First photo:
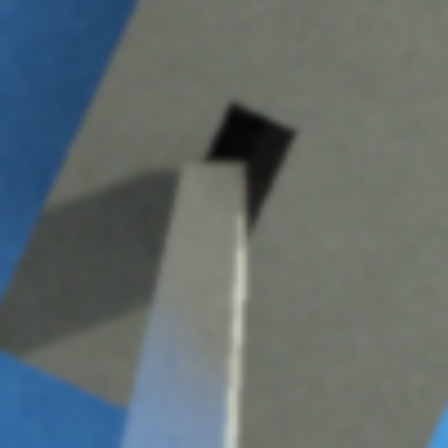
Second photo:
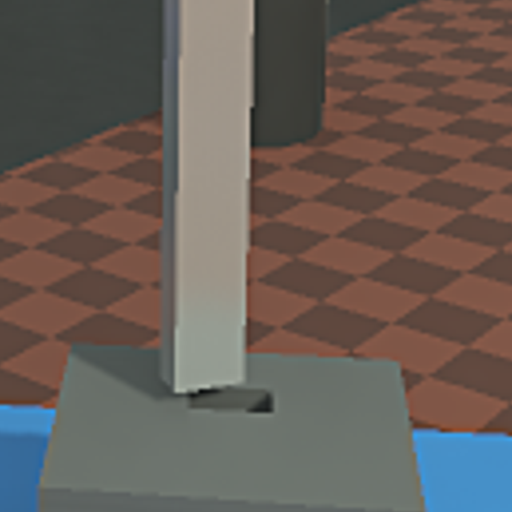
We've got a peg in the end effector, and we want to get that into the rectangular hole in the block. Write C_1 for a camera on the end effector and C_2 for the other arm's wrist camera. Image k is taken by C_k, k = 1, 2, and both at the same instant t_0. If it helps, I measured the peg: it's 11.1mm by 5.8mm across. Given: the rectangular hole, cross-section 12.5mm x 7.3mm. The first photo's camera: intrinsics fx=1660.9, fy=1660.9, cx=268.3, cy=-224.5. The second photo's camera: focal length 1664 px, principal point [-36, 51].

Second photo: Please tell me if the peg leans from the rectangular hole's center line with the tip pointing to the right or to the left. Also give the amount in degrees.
0.0 degrees
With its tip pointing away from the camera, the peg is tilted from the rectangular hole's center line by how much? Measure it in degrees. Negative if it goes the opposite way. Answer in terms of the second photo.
0.0
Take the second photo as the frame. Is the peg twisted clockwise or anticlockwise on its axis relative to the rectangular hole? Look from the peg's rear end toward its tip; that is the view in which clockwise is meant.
anticlockwise
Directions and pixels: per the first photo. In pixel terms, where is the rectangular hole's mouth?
[237, 173]
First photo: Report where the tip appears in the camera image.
[214, 219]
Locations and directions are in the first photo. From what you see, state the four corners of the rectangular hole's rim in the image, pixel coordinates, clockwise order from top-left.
[230, 100], [297, 131], [244, 246], [177, 215]
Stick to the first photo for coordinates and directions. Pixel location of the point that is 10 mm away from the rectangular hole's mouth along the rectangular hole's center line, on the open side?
[235, 199]
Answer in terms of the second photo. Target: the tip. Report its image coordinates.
[201, 379]
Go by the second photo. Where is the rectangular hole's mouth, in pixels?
[230, 399]
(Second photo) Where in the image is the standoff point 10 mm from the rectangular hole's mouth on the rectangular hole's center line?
[232, 338]
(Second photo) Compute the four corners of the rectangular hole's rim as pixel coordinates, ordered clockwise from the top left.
[189, 385], [272, 390], [273, 413], [187, 408]
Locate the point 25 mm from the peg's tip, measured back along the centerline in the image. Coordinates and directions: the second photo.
[204, 225]
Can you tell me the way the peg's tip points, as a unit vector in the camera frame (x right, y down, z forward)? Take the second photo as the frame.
[0.02, 0.96, 0.28]
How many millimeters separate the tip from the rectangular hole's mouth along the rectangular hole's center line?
2.8 mm
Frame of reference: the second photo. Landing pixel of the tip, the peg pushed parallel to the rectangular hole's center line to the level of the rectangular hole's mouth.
[201, 396]
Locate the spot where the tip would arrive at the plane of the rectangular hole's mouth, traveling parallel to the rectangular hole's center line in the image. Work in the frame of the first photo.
[214, 212]
